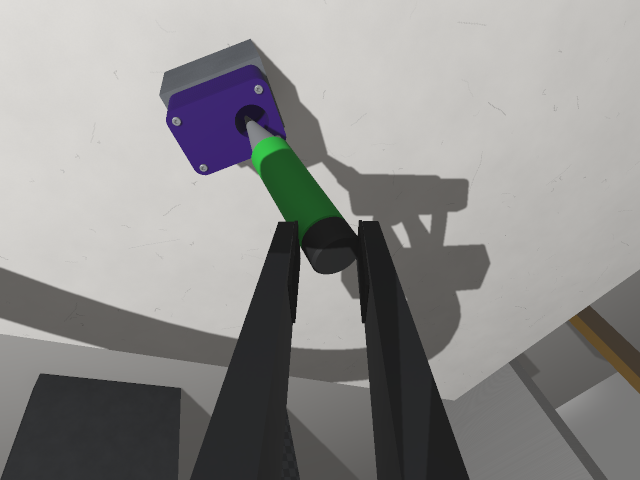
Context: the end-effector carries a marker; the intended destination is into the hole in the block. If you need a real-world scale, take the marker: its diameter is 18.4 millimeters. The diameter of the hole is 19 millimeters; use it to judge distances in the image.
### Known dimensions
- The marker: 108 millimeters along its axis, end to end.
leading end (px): [246, 117]
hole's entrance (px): [252, 121]
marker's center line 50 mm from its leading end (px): [278, 166]
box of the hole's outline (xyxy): [234, 104, 269, 138]
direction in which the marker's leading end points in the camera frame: [-0.41, -0.66, 0.63]
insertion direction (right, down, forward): [-0.25, -0.64, 0.73]
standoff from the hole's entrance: 10.4 mm
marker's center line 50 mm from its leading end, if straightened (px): [258, 161]
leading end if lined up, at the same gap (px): [254, 129]
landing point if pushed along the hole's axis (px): [244, 110]

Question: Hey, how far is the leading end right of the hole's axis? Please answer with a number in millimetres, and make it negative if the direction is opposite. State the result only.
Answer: -2.5

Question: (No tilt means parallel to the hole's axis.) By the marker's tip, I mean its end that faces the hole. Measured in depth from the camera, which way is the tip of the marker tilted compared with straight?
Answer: Toward the camera

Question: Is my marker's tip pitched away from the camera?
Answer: No.

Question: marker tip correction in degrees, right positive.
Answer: 9.1

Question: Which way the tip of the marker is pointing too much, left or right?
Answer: It points too much to the left.

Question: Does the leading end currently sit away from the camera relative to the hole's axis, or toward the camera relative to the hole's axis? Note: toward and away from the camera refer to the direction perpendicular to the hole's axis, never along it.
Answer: toward
